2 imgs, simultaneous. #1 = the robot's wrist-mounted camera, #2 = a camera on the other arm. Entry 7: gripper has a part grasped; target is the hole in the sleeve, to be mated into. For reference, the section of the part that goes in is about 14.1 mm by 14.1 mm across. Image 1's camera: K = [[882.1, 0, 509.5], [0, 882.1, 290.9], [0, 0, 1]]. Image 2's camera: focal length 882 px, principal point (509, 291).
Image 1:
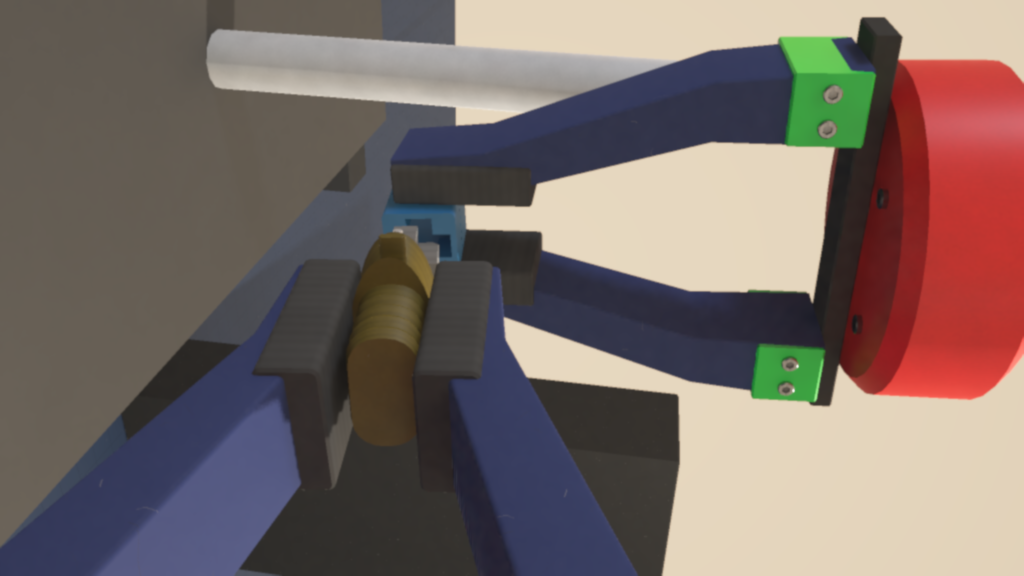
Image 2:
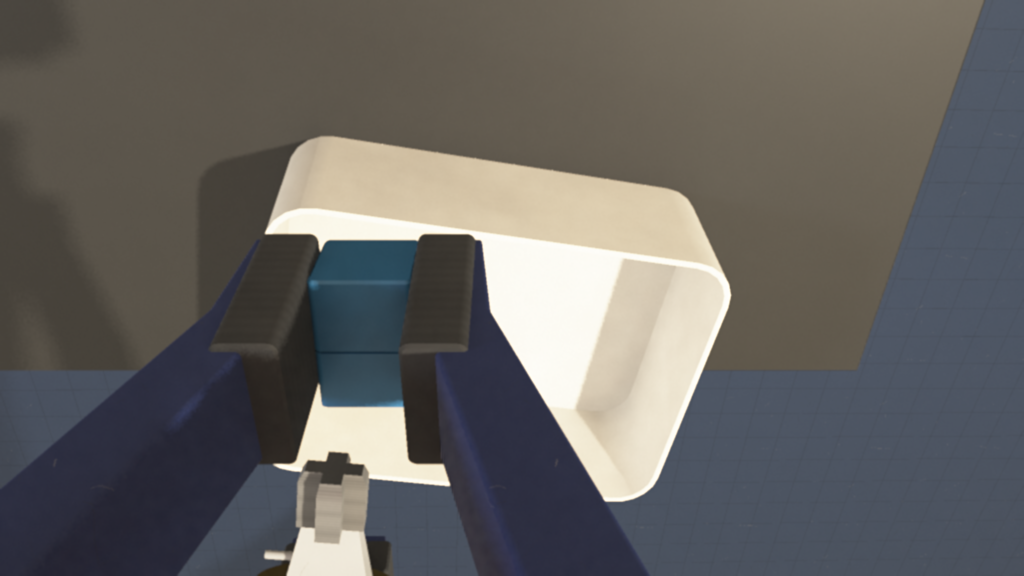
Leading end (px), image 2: (334, 467)
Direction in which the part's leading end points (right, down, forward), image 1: [-0.05, -0.41, 0.91]
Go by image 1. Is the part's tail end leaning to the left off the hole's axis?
No
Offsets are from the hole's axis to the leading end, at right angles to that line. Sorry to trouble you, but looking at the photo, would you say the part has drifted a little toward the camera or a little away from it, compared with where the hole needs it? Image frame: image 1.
toward
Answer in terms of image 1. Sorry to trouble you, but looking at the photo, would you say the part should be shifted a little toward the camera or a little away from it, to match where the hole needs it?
away
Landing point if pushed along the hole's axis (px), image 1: (419, 210)
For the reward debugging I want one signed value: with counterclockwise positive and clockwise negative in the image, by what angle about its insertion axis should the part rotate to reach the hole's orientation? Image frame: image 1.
2°
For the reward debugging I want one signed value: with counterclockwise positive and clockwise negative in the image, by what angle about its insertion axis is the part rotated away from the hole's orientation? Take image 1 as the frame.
-2°
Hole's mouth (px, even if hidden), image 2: (376, 380)
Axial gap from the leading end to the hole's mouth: 21.2 mm
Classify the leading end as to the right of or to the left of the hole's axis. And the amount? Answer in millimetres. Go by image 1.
Left, 2.6 mm
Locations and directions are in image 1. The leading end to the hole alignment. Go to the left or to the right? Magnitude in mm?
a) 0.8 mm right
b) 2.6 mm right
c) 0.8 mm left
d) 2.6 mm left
b
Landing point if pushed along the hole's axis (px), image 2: (324, 381)
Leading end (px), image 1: (408, 251)
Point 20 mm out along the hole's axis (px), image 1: (410, 286)
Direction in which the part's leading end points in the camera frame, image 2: [0.12, -0.92, -0.38]
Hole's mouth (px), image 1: (420, 246)
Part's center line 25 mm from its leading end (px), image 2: (329, 564)
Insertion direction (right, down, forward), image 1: [0.03, -0.52, 0.85]
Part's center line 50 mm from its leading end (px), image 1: (391, 355)
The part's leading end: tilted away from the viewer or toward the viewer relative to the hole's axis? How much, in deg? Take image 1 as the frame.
Away, 8 deg
